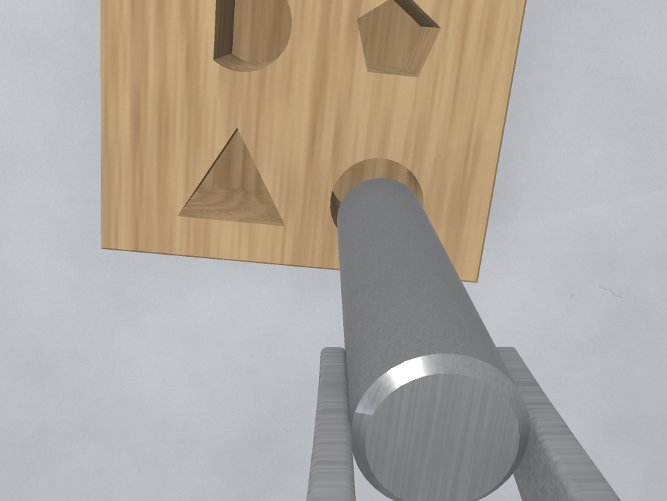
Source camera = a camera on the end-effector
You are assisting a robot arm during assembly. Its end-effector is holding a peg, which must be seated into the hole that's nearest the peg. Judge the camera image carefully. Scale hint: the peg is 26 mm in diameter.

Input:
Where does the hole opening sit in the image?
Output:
[376, 204]
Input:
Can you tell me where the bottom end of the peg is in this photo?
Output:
[379, 218]
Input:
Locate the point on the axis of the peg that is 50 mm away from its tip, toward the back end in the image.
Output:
[395, 276]
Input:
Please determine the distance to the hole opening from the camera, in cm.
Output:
22.4 cm
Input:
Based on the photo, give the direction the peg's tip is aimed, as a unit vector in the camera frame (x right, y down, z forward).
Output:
[-0.01, -0.31, 0.95]
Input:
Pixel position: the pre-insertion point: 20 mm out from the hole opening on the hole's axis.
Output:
[381, 221]
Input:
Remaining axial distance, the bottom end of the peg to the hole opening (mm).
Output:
Unclear from nearly end-on: roughly 0 to 23 mm. A side view would settle it.
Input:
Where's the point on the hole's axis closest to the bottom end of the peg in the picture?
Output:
[379, 214]
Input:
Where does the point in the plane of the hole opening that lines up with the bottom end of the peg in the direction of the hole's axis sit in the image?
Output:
[376, 209]
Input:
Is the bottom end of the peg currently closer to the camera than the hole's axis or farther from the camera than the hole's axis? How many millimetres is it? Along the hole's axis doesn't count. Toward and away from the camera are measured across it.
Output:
farther, 1.4 mm
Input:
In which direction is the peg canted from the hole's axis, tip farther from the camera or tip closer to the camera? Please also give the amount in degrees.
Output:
0.0°
